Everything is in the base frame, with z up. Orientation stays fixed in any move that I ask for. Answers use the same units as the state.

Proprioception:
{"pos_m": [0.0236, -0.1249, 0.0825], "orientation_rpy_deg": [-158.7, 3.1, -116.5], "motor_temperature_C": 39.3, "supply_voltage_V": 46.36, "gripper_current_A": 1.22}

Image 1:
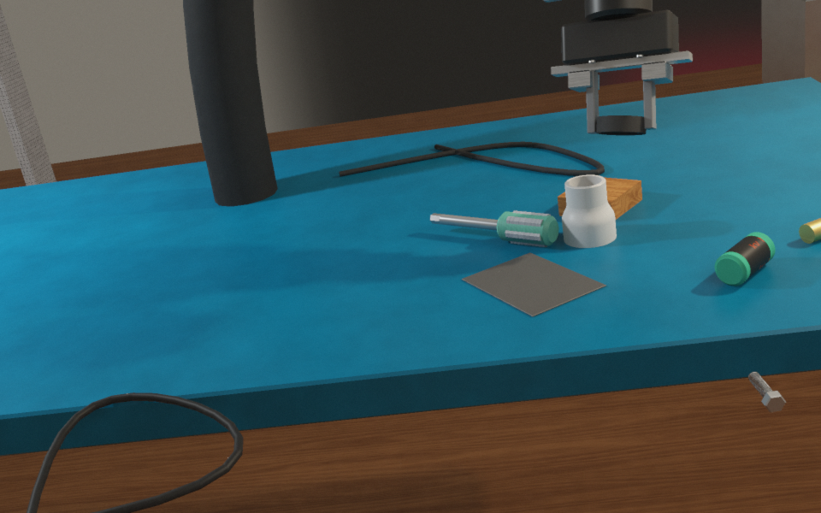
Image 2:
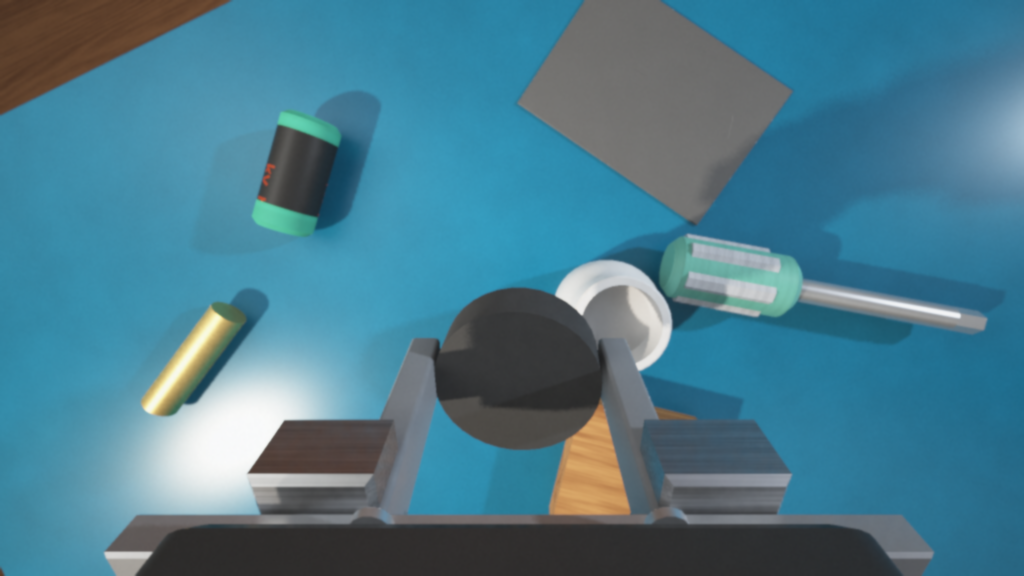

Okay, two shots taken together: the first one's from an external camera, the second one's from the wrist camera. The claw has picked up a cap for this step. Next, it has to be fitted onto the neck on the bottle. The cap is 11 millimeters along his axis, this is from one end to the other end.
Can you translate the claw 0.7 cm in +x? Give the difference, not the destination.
[0.0070, 0.0000, 0.0000]
